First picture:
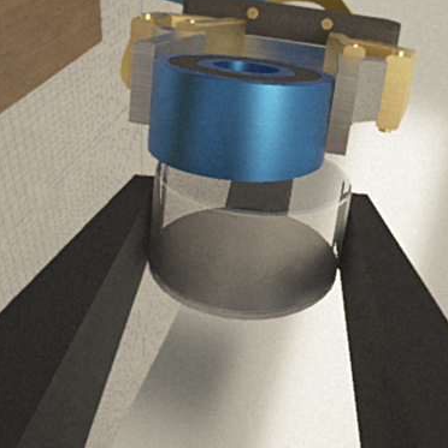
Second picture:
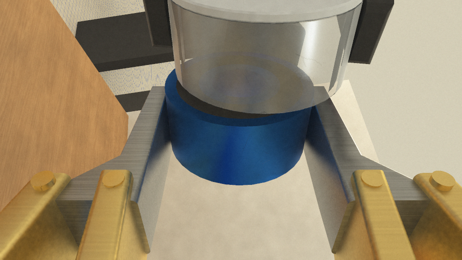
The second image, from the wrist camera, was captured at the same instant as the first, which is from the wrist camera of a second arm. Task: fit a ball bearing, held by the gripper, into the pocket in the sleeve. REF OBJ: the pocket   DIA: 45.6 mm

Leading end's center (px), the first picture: (238, 148)
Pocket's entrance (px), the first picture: (256, 170)
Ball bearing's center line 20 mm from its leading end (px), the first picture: (246, 72)
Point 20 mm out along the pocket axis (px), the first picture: (266, 94)
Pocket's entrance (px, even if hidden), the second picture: (258, 66)
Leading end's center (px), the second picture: (239, 82)
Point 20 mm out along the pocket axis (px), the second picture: (255, 119)
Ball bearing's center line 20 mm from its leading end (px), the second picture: (237, 134)
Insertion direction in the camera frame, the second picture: [0.00, -0.78, -0.62]
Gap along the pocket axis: 4.3 mm
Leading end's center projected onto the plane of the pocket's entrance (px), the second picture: (239, 69)
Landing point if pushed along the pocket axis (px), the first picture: (236, 163)
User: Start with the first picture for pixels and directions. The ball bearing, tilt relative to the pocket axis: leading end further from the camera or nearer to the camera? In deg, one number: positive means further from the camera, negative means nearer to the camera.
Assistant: -1
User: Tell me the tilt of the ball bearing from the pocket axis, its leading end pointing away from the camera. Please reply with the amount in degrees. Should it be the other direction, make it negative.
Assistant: -1
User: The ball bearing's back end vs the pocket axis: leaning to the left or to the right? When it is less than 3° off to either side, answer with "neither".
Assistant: neither
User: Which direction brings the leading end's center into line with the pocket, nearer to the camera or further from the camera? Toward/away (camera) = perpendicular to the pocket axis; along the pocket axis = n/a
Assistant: Nearer
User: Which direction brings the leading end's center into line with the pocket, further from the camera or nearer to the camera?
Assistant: Nearer
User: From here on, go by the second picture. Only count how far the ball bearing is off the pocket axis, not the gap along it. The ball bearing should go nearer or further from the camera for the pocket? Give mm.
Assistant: Further, 2.5 mm.
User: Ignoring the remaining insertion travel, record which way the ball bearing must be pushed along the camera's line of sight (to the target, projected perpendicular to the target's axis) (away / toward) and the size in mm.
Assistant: Away, 2.5 mm
